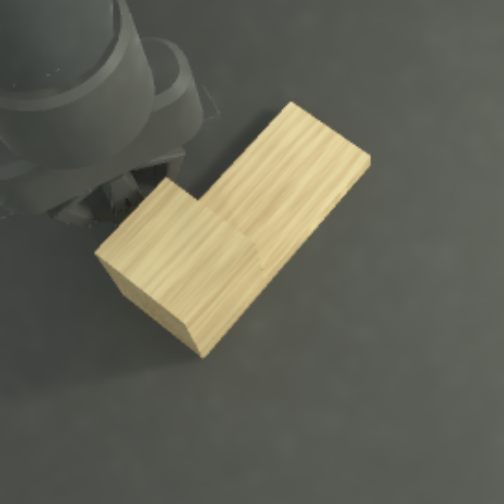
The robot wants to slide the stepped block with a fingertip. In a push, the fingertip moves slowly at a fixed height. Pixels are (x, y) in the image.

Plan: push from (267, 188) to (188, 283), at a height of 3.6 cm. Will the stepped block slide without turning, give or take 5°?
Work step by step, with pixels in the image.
In the image, it goes mostly down.
The center of mass is at (210, 248). Projected to the push's height, it's at (207, 240).
The push's line passes right of the center of mass.
Pushing down, right of the center of mass, turns it clockwise.
Answer: No
